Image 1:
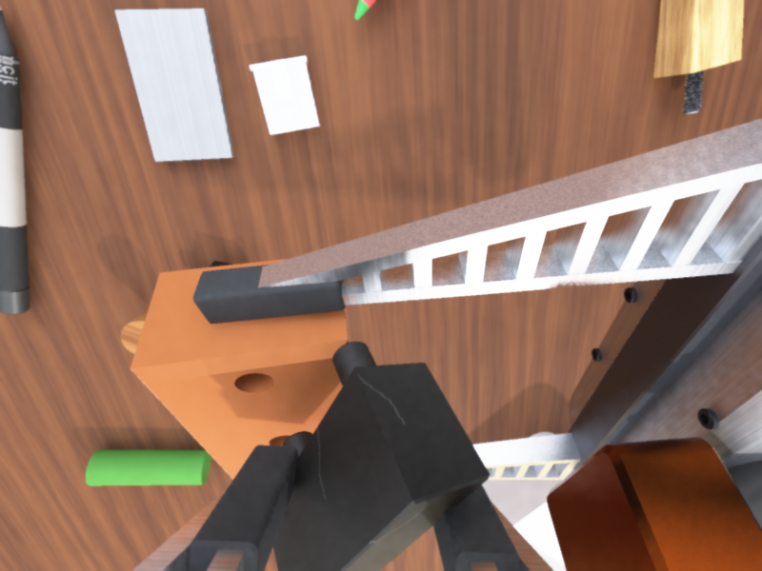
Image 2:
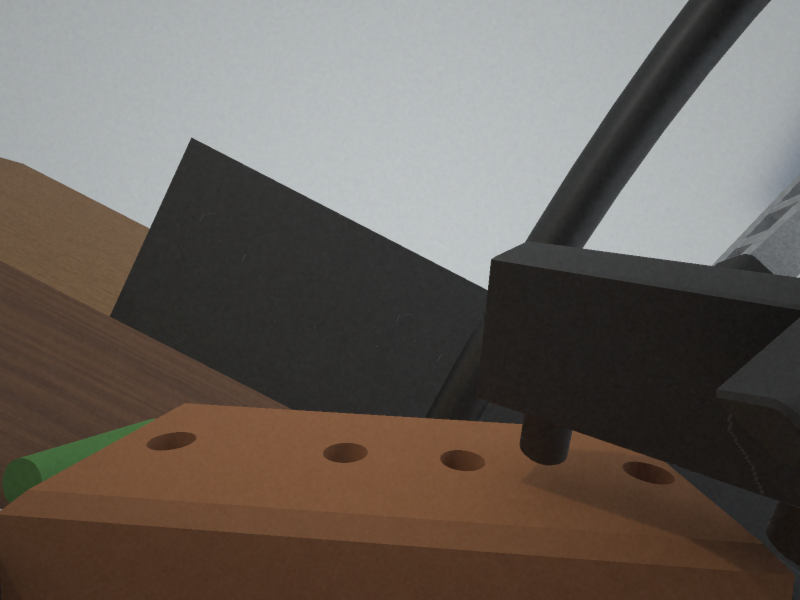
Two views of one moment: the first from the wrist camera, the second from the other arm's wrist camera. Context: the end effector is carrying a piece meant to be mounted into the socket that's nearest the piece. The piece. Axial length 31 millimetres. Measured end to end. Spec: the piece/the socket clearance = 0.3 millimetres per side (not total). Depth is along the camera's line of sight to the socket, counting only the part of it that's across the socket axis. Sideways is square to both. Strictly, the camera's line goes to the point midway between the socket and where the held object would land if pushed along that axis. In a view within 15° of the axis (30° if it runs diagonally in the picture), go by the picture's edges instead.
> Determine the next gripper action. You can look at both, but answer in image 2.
Swing the piece's tail end 6° left and 13° away from the camera, pivoting on its leading end. Turn it 29° counterclockwise, as seen from its tail end. Move the piece 14.3 mm left and 7.5 mm away from the camera. Then guide it straight in.
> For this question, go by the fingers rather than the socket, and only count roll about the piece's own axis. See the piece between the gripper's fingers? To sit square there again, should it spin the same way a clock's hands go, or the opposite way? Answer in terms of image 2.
It should spin the opposite way to a clock's hands, by 23°.
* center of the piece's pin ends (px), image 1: (320, 399)
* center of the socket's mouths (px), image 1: (271, 416)
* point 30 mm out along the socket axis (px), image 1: (266, 569)
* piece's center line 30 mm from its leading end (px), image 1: (373, 549)
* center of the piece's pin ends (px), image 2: (655, 494)
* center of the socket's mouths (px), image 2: (554, 466)
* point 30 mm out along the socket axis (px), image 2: (568, 292)
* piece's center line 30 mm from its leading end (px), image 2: (716, 290)
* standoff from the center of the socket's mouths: 2.8 mm
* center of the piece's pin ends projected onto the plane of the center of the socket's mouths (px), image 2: (653, 514)
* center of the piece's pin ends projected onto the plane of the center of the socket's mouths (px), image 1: (320, 387)
